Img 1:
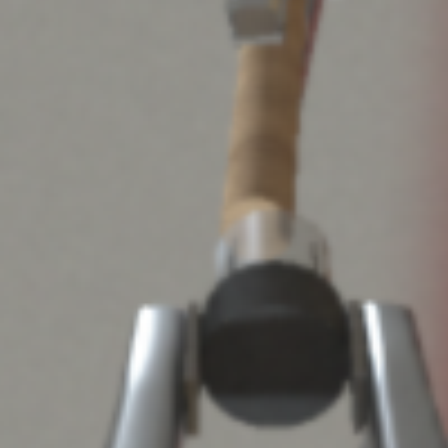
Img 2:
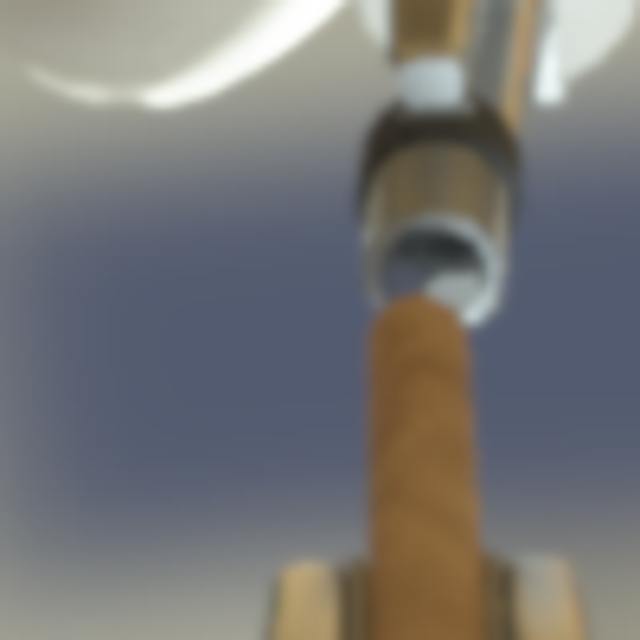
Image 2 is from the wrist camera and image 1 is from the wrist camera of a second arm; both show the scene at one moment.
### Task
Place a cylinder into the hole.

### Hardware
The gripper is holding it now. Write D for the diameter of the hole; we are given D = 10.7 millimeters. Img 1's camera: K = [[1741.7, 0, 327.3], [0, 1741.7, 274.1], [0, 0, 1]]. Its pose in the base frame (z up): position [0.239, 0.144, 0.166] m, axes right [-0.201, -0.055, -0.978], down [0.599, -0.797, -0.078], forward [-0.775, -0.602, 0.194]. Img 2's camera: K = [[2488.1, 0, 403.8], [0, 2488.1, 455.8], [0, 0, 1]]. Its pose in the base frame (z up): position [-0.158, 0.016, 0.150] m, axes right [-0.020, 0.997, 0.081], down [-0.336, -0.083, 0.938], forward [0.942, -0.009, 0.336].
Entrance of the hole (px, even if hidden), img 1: [273, 256]
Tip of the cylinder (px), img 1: [257, 230]
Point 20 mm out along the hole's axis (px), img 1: [272, 177]
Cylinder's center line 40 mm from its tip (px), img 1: [269, 76]
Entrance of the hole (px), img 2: [432, 274]
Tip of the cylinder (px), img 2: [418, 339]
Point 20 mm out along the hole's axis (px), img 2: [424, 385]
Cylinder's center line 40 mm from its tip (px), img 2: [425, 573]
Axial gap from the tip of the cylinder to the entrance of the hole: 8.4 mm
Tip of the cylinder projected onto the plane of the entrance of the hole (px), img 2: [421, 294]
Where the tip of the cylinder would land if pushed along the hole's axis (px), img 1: [257, 265]
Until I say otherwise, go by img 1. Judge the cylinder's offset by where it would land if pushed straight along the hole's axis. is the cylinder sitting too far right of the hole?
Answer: no
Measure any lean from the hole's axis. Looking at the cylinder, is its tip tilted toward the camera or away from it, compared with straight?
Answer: away
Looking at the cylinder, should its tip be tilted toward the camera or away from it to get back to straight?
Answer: toward
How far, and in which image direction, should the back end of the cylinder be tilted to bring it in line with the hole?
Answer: 3° to the left
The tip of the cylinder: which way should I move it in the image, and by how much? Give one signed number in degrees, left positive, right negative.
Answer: -3°
